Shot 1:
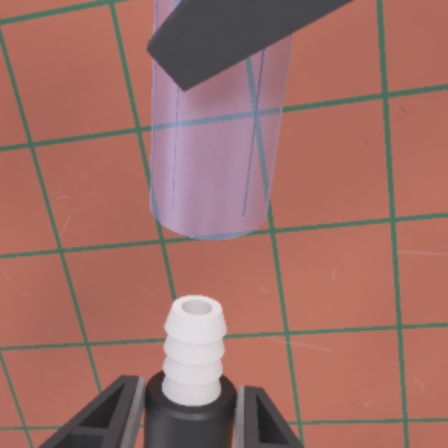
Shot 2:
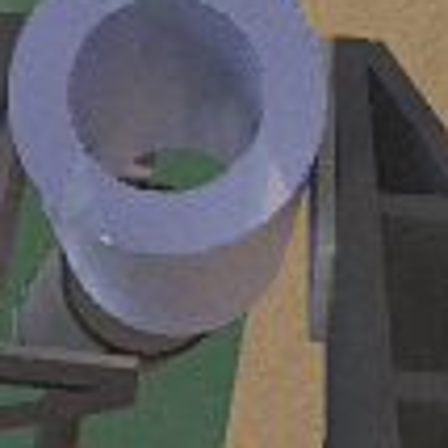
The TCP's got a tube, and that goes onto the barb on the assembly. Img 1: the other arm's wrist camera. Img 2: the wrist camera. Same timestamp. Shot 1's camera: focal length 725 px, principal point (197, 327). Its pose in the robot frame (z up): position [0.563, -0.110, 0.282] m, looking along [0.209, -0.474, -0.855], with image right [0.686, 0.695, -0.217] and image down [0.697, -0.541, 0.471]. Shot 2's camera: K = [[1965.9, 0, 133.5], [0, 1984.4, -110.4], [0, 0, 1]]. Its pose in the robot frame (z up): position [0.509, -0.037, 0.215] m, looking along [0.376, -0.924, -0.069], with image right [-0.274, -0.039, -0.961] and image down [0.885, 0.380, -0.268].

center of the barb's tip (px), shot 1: (197, 307)
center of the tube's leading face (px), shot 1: (208, 209)
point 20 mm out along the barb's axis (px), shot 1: (207, 164)
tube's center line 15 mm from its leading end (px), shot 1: (218, 90)
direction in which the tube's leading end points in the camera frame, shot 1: [-0.06, 0.76, 0.65]
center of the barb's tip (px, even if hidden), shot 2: (174, 245)
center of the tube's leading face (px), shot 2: (176, 218)
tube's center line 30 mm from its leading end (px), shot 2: (168, 122)
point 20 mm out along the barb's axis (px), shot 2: (225, 199)
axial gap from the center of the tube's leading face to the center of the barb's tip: 15.1 mm
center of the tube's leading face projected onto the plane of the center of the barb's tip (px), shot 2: (143, 251)
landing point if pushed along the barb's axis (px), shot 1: (200, 315)

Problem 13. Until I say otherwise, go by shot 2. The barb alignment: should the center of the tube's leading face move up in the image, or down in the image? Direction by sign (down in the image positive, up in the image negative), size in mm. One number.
-0.5

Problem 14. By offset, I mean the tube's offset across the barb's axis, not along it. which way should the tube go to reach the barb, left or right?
right

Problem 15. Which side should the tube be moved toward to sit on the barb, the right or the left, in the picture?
right

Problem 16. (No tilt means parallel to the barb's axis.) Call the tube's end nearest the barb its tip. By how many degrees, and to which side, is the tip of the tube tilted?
10° to the right

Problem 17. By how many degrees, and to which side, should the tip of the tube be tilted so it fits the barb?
10° to the left

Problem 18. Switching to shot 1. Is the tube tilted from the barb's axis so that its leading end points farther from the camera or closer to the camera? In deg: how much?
farther, 10 degrees

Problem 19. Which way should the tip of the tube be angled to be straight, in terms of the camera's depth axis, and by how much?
Toward the camera, 10°

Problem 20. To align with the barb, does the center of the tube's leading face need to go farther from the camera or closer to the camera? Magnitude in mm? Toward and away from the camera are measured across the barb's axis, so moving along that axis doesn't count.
farther, 2.2 mm

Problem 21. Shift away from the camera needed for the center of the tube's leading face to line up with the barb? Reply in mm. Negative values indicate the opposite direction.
2.2
